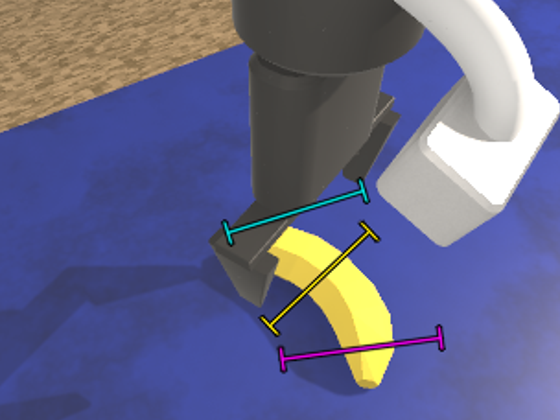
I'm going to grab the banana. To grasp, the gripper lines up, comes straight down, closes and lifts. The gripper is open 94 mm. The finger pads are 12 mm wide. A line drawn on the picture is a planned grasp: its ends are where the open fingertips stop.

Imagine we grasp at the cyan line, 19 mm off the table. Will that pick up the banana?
No
